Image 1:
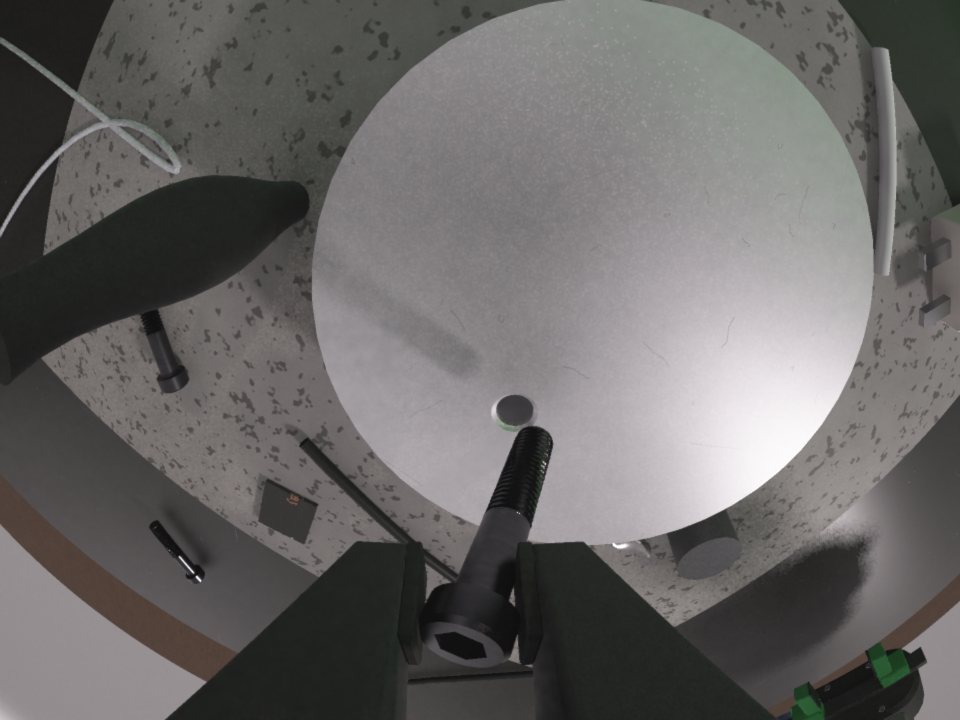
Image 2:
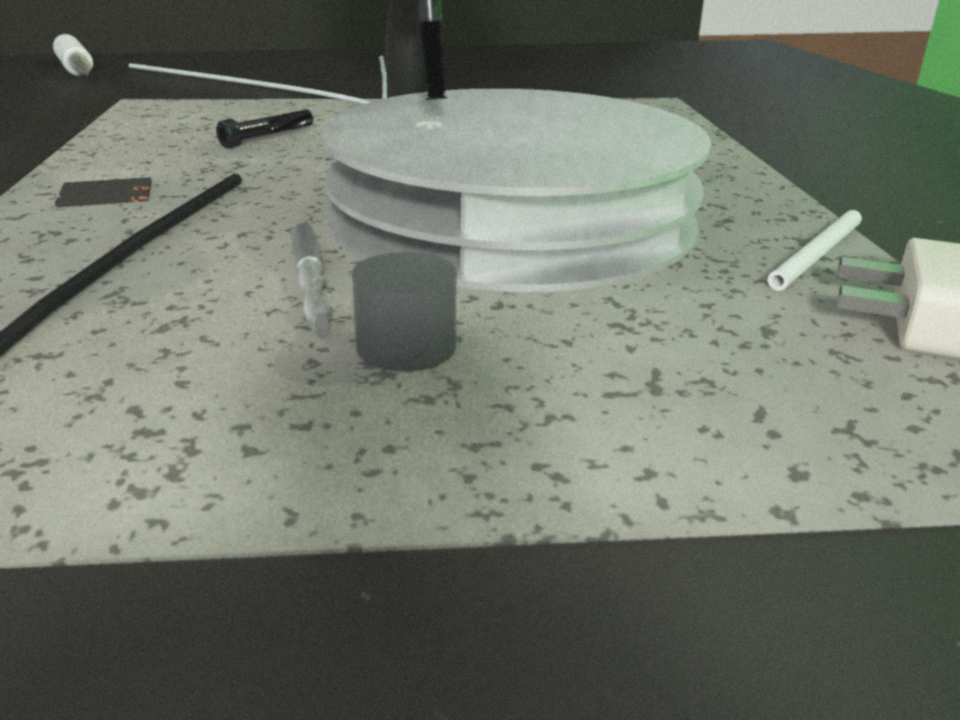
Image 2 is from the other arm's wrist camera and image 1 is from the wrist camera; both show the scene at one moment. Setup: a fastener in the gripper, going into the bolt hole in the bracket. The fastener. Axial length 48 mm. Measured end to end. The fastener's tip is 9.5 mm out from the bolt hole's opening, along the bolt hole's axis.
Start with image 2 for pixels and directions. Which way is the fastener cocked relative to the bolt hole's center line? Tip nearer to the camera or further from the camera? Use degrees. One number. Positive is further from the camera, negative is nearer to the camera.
-11.4
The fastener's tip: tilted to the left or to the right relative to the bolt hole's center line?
Right
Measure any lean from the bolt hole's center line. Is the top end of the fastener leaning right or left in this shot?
Left.
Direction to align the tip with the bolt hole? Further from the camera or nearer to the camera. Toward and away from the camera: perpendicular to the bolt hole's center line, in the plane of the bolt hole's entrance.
Further
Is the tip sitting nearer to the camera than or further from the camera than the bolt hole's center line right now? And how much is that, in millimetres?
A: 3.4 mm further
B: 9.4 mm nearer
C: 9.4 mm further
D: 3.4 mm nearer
D
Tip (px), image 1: (534, 441)
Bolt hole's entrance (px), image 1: (514, 413)
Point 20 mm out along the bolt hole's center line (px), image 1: (512, 474)
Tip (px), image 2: (436, 99)
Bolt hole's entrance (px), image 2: (429, 125)
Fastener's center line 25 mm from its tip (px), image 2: (430, 20)
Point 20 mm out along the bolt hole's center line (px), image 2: (429, 65)
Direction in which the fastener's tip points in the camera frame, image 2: [0.07, 0.95, 0.31]
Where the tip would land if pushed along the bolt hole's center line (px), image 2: (436, 127)
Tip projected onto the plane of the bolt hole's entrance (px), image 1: (533, 414)
